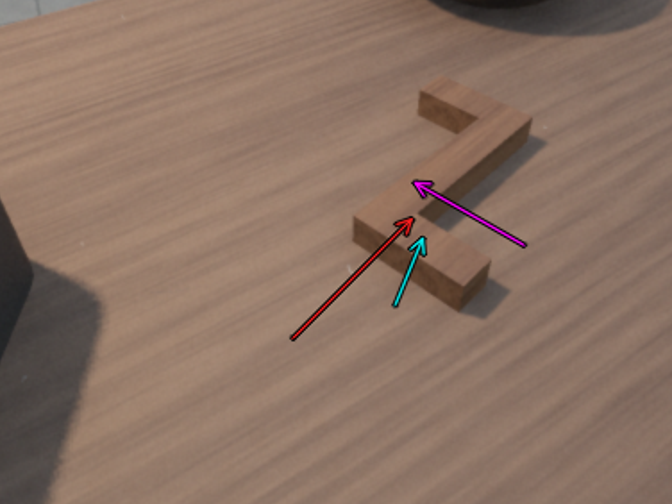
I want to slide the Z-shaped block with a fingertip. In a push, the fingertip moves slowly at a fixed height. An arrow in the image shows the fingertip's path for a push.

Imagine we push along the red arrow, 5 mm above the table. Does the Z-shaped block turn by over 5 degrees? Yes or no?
No
